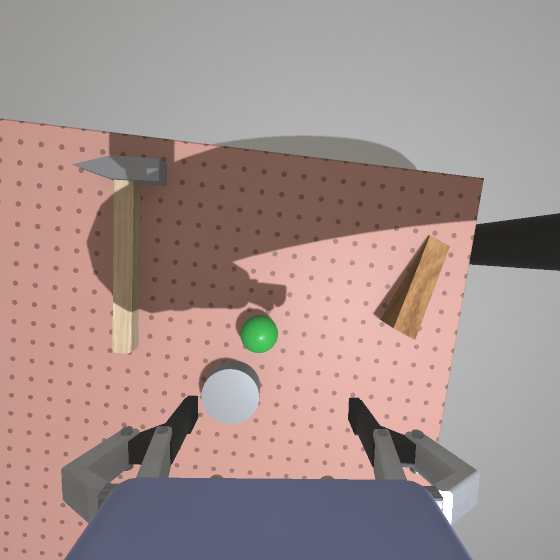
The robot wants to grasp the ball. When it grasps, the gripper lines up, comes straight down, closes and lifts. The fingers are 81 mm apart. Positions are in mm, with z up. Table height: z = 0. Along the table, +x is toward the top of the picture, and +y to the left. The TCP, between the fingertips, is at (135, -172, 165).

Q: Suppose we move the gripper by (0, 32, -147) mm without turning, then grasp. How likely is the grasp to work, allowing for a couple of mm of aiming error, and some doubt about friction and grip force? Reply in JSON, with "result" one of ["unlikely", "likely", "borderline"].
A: {"result": "likely"}

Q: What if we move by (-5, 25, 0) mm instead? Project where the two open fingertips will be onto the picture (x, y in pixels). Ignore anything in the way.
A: (151, 415) and (301, 416)

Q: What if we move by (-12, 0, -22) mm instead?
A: (207, 408) and (339, 410)

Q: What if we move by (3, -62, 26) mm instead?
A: (319, 428) and (494, 430)

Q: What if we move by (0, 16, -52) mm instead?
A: (193, 369) and (308, 371)
